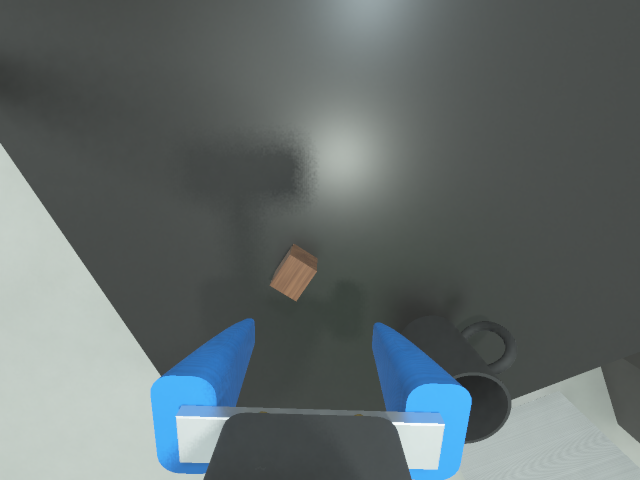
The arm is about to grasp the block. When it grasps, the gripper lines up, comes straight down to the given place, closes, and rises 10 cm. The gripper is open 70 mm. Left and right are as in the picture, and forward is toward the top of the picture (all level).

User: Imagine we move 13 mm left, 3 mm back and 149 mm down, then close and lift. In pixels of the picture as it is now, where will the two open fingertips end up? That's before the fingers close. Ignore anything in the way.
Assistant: [271, 259] and [337, 262]

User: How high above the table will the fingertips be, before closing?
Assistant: 17 mm

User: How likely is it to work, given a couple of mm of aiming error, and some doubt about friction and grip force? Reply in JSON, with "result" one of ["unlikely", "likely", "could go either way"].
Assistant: {"result": "likely"}

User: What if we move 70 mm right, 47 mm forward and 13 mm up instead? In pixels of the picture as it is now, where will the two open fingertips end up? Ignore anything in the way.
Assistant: [380, 261] and [515, 266]

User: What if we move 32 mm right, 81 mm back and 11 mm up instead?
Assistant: [310, 457] and [422, 460]

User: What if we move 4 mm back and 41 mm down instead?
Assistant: [266, 307] and [363, 310]

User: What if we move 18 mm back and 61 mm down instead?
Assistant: [271, 311] and [359, 314]

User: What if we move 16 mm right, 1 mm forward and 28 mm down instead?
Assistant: [286, 308] and [388, 312]

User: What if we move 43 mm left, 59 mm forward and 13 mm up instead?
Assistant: [158, 240] and [296, 245]

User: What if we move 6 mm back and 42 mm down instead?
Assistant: [266, 308] and [362, 311]

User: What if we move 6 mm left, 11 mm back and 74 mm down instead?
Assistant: [265, 297] and [349, 299]
